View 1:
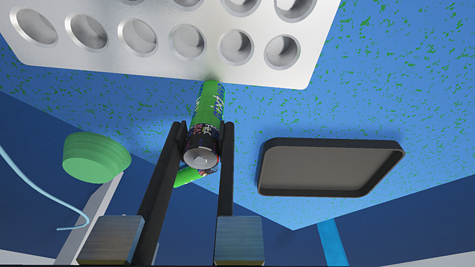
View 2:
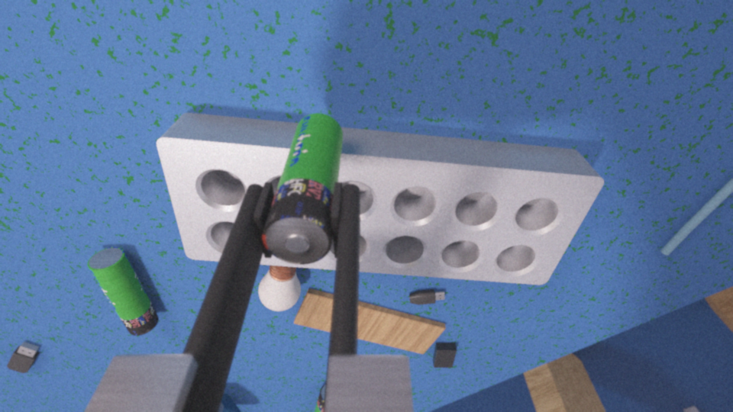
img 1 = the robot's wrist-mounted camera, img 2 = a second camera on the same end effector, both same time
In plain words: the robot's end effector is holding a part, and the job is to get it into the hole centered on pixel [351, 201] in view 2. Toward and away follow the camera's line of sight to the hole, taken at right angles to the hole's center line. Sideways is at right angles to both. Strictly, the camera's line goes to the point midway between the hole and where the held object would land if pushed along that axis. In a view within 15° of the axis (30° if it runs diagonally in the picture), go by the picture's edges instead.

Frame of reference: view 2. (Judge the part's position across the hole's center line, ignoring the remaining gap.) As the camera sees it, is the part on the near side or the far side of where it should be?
the near side
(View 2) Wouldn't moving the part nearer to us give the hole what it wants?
No
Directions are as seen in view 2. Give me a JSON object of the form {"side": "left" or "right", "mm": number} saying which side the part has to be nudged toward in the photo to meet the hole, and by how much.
{"side": "right", "mm": 19}
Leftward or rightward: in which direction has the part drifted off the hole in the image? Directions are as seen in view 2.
Leftward
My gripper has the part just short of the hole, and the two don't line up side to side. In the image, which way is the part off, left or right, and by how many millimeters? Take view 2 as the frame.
Left, 19 mm
